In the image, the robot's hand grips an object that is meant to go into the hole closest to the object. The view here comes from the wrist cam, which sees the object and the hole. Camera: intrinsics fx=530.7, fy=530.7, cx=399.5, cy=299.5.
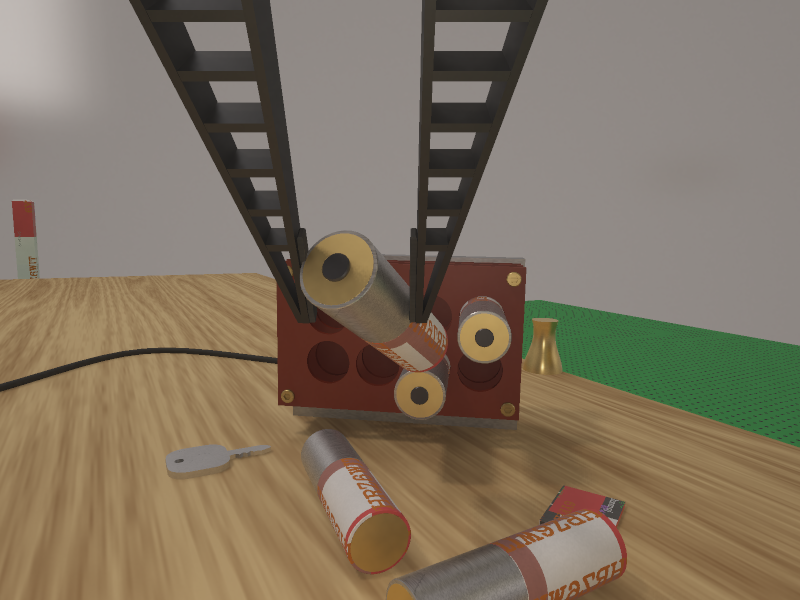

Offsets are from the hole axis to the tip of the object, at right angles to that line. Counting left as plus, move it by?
1 mm
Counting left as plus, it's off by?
-1 mm
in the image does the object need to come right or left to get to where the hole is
left
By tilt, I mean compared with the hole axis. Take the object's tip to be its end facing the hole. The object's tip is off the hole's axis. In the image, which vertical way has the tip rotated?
Down
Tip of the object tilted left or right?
Right
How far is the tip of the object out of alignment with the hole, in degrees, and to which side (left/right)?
12 degrees, right
